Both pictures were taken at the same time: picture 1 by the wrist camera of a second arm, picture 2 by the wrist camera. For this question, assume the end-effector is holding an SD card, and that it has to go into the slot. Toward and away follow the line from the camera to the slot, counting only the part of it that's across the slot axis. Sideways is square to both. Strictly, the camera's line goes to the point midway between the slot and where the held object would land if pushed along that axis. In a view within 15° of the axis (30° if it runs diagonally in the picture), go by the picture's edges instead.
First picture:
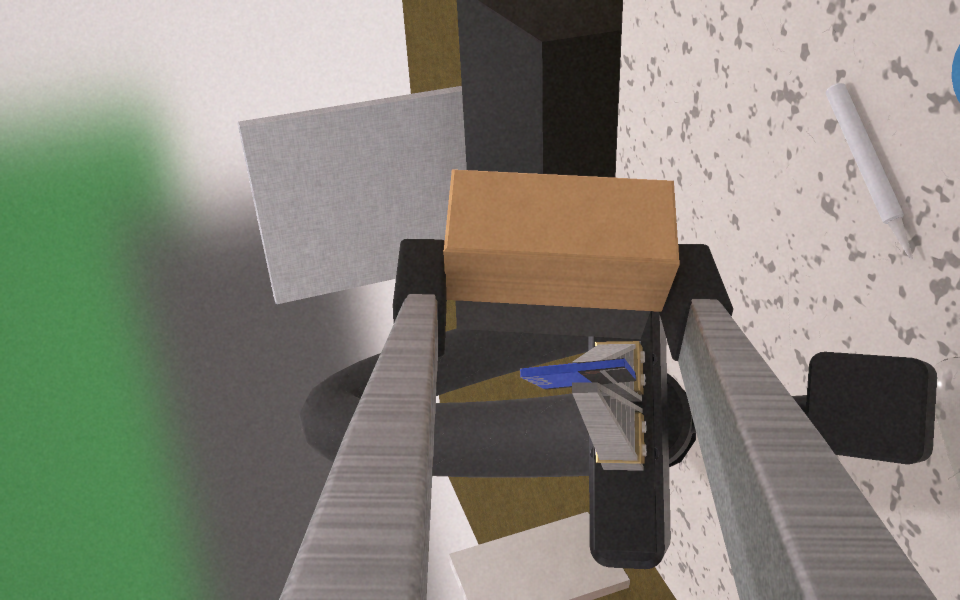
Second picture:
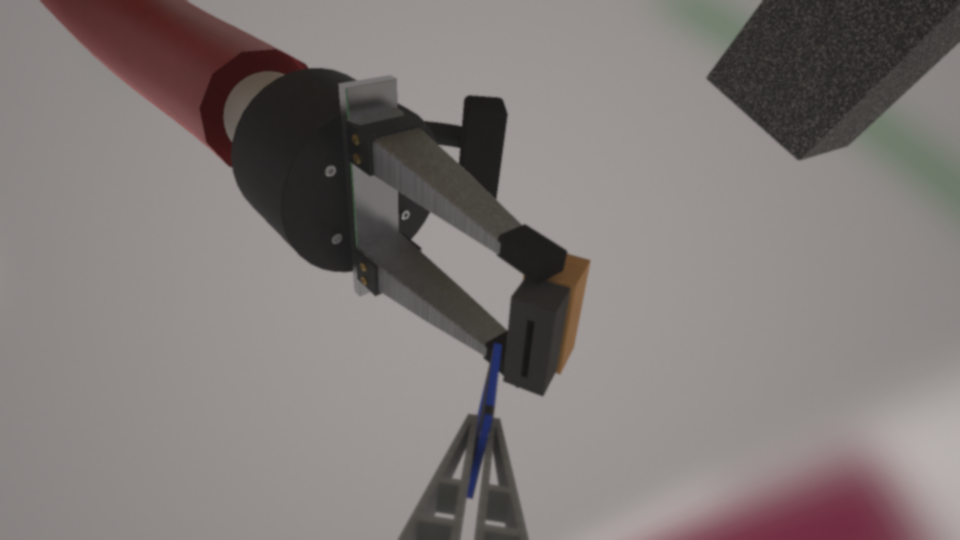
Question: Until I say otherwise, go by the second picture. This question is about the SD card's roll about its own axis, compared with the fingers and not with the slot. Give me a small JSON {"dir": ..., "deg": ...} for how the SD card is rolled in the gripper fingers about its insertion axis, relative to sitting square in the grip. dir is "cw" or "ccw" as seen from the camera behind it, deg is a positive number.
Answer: {"dir": "cw", "deg": 5}
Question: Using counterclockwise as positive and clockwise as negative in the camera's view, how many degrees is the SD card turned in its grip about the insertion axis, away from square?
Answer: -5°
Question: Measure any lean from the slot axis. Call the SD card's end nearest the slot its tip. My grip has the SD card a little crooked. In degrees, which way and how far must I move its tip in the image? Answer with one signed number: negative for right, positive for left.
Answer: -14°
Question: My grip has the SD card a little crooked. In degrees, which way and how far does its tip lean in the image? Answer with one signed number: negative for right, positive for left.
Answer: 14°
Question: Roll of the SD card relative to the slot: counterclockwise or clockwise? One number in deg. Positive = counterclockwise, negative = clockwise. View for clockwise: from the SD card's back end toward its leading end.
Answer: -5
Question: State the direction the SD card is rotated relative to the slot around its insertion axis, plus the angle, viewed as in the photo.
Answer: clockwise, 5°
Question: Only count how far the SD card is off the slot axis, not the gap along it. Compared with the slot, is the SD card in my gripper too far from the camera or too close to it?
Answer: It's too close to the camera.
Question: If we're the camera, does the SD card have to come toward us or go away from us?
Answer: away from us
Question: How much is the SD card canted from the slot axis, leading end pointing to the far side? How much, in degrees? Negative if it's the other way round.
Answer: +20
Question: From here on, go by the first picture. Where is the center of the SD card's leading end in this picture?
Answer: (571, 367)
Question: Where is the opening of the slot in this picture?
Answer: (548, 303)
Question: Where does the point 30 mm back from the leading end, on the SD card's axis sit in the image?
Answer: (589, 380)
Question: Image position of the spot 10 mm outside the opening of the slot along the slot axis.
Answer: (545, 326)
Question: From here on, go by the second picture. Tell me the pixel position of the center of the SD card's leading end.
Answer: (489, 380)
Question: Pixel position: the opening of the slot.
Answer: (527, 349)
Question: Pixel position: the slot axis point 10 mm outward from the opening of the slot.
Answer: (515, 369)
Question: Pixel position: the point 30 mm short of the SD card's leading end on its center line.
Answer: (479, 452)
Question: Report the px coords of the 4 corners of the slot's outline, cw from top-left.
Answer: (527, 319), (534, 321), (527, 378), (520, 375)
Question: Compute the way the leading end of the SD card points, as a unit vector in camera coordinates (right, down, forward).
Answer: [0.09, -0.35, 0.93]
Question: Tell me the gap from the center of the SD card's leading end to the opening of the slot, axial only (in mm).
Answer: 24.1 mm
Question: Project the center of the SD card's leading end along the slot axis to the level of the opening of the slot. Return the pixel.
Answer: (521, 330)
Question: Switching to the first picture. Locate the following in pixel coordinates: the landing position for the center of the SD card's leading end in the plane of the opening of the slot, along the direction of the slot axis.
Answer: (583, 316)
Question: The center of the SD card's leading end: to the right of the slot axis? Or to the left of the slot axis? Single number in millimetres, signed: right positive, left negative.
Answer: +7.3
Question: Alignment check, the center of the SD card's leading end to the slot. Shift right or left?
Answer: left
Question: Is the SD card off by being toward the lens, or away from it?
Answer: Toward the lens, 1.5 mm.
